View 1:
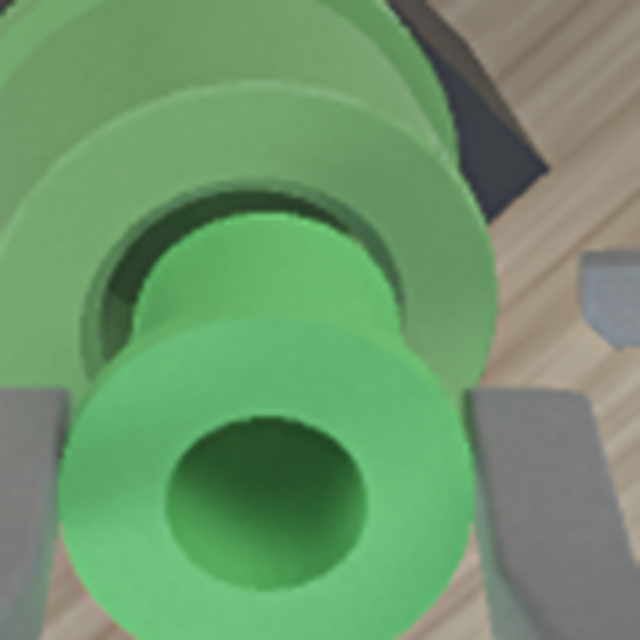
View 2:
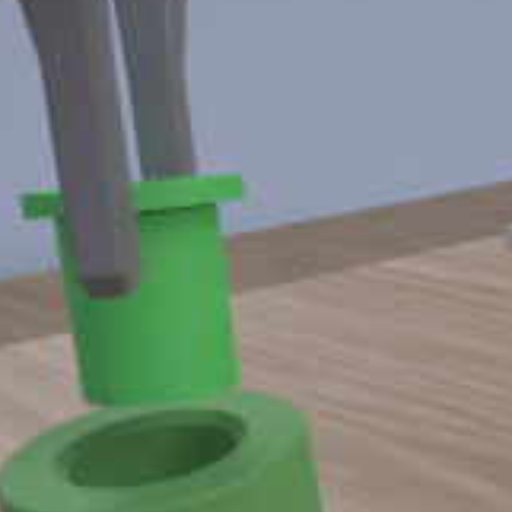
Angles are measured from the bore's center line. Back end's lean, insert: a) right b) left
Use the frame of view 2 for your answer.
a

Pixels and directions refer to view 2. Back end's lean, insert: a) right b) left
a

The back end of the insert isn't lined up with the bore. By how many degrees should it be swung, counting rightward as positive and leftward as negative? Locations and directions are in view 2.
-5°

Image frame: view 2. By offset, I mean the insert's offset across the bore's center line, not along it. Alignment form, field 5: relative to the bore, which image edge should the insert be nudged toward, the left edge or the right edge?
Left edge

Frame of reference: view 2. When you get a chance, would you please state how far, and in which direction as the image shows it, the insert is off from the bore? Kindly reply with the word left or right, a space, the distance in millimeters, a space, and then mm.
right 2.2 mm

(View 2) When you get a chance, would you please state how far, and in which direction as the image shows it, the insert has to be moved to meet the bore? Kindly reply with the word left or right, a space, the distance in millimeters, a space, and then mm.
left 2.2 mm

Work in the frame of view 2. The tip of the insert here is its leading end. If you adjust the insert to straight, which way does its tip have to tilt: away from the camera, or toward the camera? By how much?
Away from the camera, 9 degrees

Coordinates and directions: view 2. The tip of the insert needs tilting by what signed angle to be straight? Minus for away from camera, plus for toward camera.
-9°

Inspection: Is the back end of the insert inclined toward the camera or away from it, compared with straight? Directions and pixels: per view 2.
The back end is inclined 9° away from the camera.

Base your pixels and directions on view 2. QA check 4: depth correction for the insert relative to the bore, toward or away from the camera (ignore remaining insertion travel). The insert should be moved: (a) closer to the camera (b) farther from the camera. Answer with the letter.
b

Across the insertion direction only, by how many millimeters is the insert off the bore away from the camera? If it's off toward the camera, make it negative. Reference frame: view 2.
-1.0 mm

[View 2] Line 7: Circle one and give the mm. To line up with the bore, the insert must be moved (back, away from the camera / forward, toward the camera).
Back, away from the camera, 1.0 mm
